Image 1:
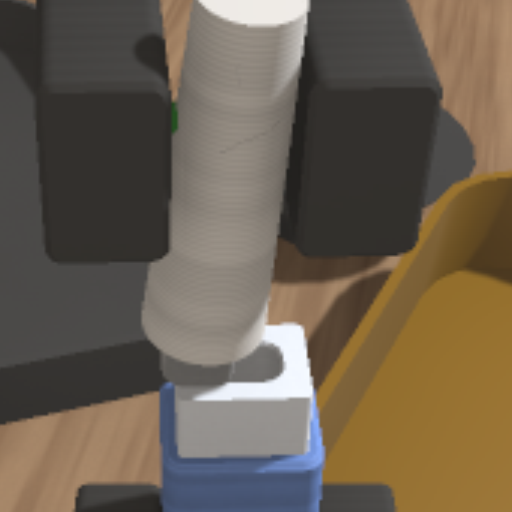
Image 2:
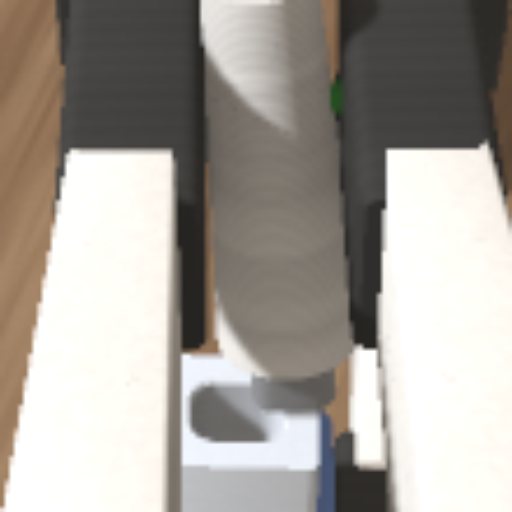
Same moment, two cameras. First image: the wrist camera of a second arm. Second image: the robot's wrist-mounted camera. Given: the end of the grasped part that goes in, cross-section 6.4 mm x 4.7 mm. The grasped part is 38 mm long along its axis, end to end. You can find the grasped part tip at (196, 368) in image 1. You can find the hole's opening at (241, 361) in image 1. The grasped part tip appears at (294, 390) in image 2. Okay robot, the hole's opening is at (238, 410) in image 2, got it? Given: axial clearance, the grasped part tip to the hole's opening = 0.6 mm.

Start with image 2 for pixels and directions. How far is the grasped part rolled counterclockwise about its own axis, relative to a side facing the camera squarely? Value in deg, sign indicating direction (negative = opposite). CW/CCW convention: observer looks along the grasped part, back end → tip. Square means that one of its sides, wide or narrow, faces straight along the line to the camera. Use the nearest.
-2
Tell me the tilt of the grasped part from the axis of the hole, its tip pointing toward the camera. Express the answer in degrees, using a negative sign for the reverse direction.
7
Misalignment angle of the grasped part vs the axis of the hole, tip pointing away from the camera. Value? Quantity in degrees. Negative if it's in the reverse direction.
-7
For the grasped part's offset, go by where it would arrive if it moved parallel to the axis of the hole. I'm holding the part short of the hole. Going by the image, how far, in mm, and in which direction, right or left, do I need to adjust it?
4.2 mm, left
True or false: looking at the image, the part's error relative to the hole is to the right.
True
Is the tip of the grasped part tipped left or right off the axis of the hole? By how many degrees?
Right, 6 degrees
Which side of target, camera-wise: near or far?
Far.
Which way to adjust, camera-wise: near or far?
Near.
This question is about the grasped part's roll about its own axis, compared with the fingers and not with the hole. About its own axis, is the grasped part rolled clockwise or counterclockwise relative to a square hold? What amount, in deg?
0 degrees
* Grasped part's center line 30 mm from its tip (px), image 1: (237, 90)
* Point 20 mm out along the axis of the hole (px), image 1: (247, 171)
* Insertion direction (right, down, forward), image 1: [-0.01, 0.71, 0.71]
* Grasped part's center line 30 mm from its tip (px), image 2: (266, 70)
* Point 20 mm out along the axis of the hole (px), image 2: (242, 230)
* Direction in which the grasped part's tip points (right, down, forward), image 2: [0.09, 0.83, 0.54]
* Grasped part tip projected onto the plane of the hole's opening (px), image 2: (294, 395)
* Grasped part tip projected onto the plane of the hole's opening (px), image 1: (196, 373)
